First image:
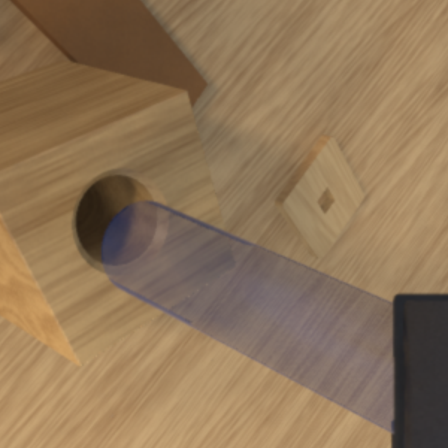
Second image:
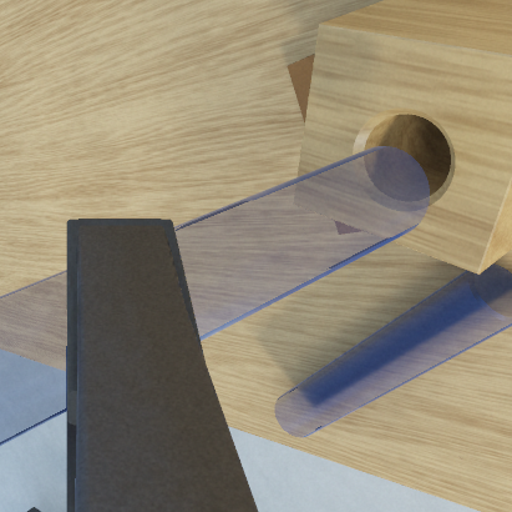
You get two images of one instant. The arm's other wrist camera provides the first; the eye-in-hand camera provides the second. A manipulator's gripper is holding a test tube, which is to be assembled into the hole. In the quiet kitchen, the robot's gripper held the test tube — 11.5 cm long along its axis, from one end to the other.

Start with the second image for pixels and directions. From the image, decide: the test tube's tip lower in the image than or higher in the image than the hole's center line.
Lower
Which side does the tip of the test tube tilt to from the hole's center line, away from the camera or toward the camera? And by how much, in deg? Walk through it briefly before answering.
If it were straight, the test tube would be seen about 36° from end-on
It's seen about 35° from end-on
Its tail end leans 36 - 35 = 1° toward the camera, so its tip points away from the camera
Answer: Away, 1°
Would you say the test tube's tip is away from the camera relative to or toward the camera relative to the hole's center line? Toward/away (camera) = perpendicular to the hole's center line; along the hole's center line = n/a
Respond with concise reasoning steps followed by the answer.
The second image: tip at [386, 191], hole at [400, 161]
The first image: tip at [140, 246], hole at [123, 223]
Let g be the gap along the axis, d the offset away from the second image's camera, and s the offset downward in the second image
s ≈ 4.5 mm
In the second image it looks 5.7 mm out along the axis: 0.56 g + 0.83 d - 0.02 s = 5.7
In the first image it looks 3.3 mm across the axis (down is positive): -1.0 d + 0.05 s = 3.3
Solving: g = 14.9 mm, d = -3.1 mm
Answer: Toward
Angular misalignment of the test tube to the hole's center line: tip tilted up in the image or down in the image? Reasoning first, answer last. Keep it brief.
Tip at [386, 191]
50 mm back along its center line: [239, 259]
If it were straight, that would be at [244, 275]
The difference has a component of 17.0 px up in the image
At about 5.02 px/mm, that's 17.0 / 5.02 = 3.4 mm
Its tail end leans asin(3.4 / 50) = 4° that way, so its tip points down in the image
Answer: Down
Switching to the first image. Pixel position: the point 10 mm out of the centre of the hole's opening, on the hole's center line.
[148, 234]
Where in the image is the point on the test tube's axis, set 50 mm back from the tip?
[306, 325]
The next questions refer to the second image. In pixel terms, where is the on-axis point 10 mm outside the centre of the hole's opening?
[377, 174]
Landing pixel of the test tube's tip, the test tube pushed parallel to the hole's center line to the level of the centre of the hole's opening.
[420, 171]
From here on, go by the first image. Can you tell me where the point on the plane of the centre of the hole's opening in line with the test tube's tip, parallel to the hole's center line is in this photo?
[103, 229]
